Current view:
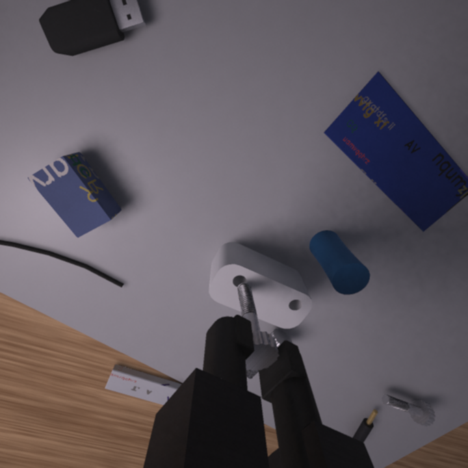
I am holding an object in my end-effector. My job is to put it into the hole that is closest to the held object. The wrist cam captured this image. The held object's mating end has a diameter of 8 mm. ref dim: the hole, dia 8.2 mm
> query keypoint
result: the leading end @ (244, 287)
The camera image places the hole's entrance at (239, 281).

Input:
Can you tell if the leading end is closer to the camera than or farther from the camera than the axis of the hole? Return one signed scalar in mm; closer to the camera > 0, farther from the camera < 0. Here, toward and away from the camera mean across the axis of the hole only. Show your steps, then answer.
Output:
Leading end at (244, 287), hole at (239, 281)
Gap along the axis ≈ 1.7 mm
Pushed straight in, it lands at (243, 285)
Its miss has a component of 4.9 px farther from the camera
Scale that way ≈ 1.45 px/mm
Offset = 4.9 / 1.45 = 3.4 mm
=> -3.4
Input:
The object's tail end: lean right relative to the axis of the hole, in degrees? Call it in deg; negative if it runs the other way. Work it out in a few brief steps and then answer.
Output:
Leading end at (244, 287)
30 mm back along its center line: (252, 329)
If it were straight, that would be at (247, 324)
The difference has a component of 4.0 px right
At about 2.09 px/mm, that's 4.0 / 2.09 = 1.9 mm
Its tail end leans asin(1.9 / 30) = 4° that way, so its leading end points left
=> 4
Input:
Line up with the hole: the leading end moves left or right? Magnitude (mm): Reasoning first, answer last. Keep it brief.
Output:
Leading end at (244, 287), hole at (239, 281)
Gap along the axis ≈ 1.7 mm
Pushed straight in, it lands at (243, 285)
Its miss has a component of 3.8 px right
Scale that way ≈ 1.73 px/mm
Offset = 3.8 / 1.73 = 2.2 mm
=> 2.2 mm left
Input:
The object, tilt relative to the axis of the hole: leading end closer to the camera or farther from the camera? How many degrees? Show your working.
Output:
If it were straight, the object would be seen about 35° from end-on
It's seen about 43° from end-on
Its tail end leans 43 - 35 = 8° farther from the camera, so its leading end points closer to the camera
=> 8° closer
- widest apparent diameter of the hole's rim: 14 px
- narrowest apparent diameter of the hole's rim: 12 px
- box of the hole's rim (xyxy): [232, 275, 246, 287]
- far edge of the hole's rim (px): (240, 287)
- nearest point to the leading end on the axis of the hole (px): (239, 283)
